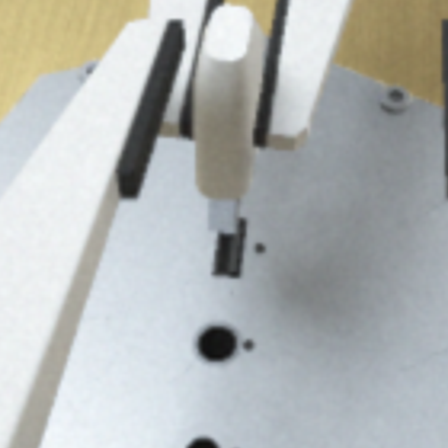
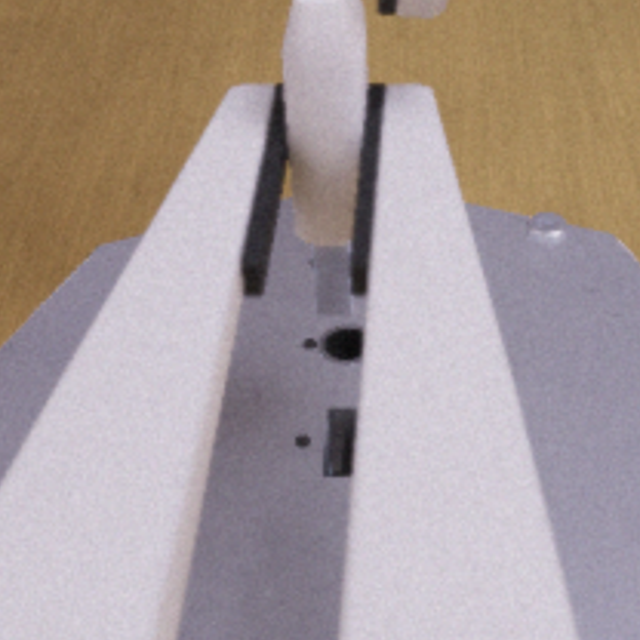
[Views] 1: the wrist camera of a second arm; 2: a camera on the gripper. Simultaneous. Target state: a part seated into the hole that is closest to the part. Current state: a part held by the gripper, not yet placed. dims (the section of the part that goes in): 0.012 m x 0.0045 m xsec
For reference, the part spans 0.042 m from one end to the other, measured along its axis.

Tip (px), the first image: (227, 202)
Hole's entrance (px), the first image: (230, 246)
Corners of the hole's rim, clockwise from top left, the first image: (219, 216), (248, 218), (240, 278), (211, 276)
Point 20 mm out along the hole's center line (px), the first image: (230, 183)
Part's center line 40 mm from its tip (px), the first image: (229, 43)
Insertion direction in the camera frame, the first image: [-0.12, 0.67, 0.74]
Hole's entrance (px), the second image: (343, 441)
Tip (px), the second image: (337, 285)
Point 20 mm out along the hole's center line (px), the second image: (337, 322)
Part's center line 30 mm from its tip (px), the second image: (327, 80)
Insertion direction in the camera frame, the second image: [0.00, 0.86, 0.51]
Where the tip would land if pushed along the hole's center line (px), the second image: (344, 414)
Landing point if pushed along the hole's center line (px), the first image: (227, 270)
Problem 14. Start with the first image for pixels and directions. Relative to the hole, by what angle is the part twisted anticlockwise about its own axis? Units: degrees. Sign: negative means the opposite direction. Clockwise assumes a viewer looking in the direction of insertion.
-2
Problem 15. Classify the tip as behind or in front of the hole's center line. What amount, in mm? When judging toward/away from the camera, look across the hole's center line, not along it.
In front, 5.0 mm
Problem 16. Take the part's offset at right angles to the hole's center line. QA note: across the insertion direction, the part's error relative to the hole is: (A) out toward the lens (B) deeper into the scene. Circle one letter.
A
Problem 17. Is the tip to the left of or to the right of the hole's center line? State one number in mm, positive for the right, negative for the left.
-0.5
